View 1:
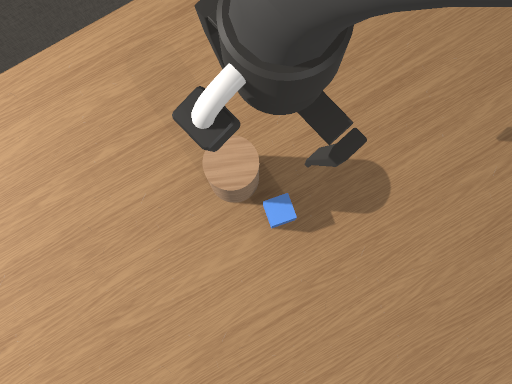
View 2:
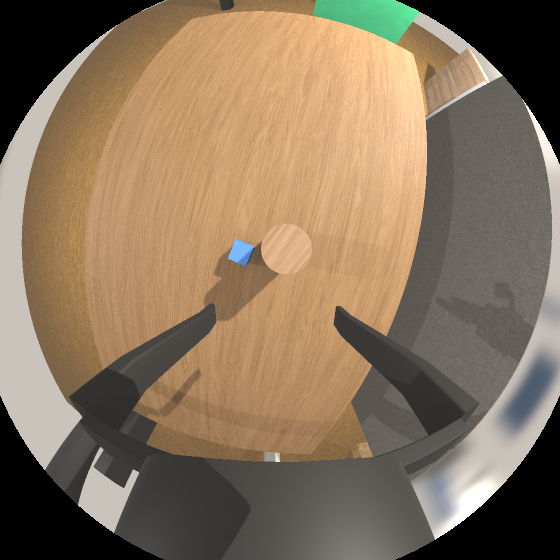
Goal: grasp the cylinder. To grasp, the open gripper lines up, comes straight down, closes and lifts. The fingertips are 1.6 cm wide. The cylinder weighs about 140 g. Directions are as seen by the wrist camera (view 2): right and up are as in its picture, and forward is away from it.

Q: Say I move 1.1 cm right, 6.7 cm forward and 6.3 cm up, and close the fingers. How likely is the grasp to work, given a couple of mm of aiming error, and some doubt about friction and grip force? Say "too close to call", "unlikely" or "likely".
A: too close to call
